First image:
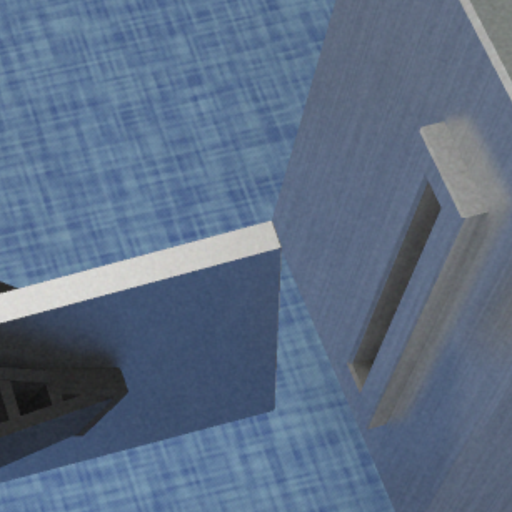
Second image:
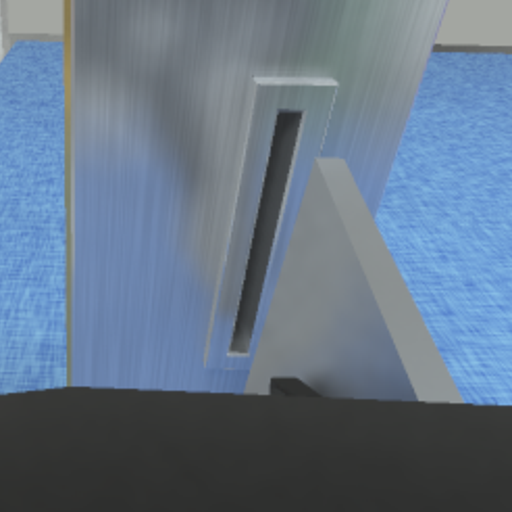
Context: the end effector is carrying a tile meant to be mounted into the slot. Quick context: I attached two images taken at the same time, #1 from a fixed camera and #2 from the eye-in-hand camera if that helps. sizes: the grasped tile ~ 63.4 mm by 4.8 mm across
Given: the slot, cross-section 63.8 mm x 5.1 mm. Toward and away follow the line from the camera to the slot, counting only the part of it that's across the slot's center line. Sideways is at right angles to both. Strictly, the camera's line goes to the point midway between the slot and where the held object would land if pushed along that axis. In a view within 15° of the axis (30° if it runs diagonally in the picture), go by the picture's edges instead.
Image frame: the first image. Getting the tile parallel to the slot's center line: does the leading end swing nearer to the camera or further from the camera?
Further
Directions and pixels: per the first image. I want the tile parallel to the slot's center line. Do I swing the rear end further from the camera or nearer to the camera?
Nearer
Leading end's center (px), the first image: (273, 323)
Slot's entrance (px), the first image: (389, 292)
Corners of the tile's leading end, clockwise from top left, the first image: (272, 220), (282, 247), (275, 410), (267, 387)
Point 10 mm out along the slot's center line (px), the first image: (333, 307)
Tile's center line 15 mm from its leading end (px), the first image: (186, 346)
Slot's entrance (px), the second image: (261, 249)
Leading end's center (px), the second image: (284, 296)
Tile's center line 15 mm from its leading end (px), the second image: (297, 347)
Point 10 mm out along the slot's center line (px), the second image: (271, 271)
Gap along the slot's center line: 20.5 mm
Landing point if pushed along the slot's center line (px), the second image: (261, 249)
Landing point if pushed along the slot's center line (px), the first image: (389, 292)
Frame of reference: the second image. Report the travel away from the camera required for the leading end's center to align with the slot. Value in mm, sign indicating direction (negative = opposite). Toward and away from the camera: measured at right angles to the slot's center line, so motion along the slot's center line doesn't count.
0.0
